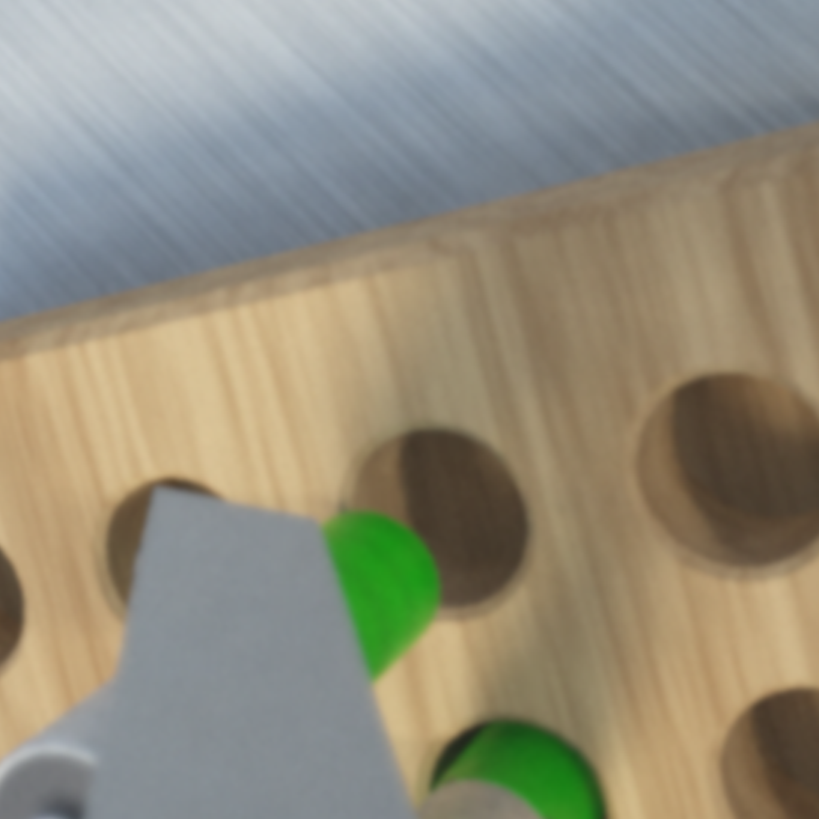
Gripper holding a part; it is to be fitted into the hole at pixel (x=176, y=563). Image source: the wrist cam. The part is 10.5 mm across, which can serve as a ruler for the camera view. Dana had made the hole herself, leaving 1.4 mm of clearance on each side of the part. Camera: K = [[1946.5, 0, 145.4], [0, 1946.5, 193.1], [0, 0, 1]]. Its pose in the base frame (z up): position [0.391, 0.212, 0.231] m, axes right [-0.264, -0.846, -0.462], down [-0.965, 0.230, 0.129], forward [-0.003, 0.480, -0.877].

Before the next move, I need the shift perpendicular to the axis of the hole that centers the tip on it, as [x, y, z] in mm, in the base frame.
[2.6, 17.1, 0.0]

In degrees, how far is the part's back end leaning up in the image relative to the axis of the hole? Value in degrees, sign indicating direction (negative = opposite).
0.1

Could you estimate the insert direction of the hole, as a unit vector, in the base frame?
[0.00, 0.00, -1.00]

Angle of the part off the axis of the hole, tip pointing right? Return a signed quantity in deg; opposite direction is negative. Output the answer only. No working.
-0.5

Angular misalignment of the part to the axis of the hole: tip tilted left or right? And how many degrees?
left, 0.5°

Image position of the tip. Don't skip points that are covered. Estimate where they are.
(370, 581)

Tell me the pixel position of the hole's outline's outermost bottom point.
(175, 646)

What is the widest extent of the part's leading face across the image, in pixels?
146 px

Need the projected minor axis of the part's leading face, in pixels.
125 px

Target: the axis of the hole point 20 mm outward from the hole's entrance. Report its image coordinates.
(42, 651)

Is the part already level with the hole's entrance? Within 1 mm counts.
no

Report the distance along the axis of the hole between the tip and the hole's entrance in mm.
3.5 mm

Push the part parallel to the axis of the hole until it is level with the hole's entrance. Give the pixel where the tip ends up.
(387, 566)
